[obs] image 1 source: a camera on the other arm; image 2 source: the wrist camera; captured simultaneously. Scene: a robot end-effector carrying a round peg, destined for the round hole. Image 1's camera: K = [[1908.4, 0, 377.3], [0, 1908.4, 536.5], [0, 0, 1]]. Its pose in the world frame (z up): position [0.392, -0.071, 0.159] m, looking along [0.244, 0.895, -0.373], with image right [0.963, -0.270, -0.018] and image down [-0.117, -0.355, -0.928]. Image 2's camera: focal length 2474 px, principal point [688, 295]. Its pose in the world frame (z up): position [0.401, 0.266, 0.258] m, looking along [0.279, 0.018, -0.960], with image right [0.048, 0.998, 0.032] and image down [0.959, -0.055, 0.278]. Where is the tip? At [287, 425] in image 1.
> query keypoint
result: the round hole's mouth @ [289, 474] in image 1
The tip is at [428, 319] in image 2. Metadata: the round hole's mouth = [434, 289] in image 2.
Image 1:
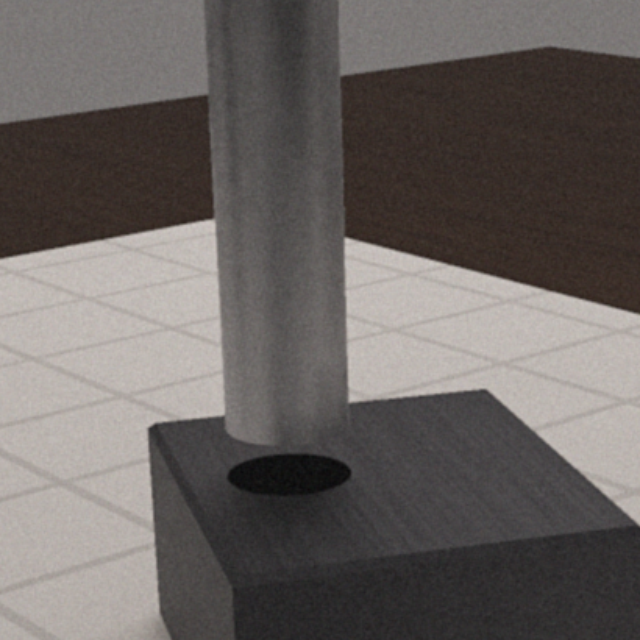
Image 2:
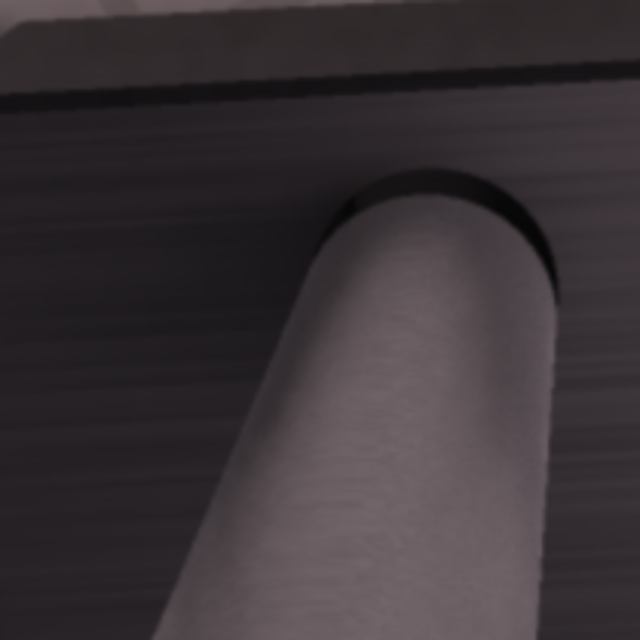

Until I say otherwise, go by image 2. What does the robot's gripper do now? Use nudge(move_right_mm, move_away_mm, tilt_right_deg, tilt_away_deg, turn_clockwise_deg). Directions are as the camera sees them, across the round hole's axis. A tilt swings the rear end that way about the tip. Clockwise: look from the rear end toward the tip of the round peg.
nudge(-0.1, 0.0, 0, 0, 0)
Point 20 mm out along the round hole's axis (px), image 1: [285, 367]
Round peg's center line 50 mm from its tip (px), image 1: [276, 145]
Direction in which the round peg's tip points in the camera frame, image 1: [0.02, 0.93, 0.37]
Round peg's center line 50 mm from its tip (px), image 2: [378, 530]
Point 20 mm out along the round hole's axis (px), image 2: [418, 355]
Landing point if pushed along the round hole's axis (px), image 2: [435, 289]
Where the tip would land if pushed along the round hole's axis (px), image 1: [289, 473]
